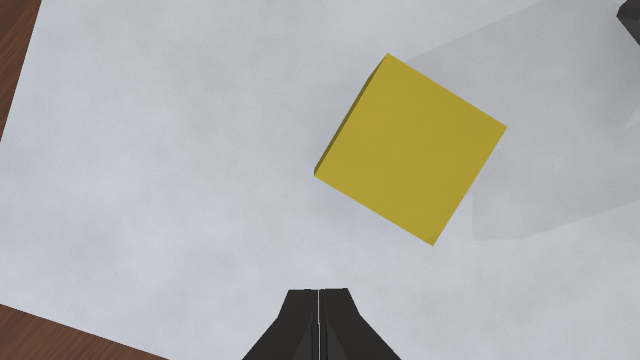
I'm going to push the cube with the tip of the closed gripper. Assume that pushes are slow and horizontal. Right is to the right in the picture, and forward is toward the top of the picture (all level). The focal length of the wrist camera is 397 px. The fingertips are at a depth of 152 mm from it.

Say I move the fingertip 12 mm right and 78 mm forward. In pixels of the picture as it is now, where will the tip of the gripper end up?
(350, 113)

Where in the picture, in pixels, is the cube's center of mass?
(396, 150)

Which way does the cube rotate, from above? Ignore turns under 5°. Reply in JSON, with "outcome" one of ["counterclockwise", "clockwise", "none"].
{"outcome": "clockwise"}

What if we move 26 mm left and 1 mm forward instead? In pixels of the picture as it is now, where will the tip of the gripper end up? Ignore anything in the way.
(250, 315)

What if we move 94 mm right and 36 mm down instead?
(515, 284)
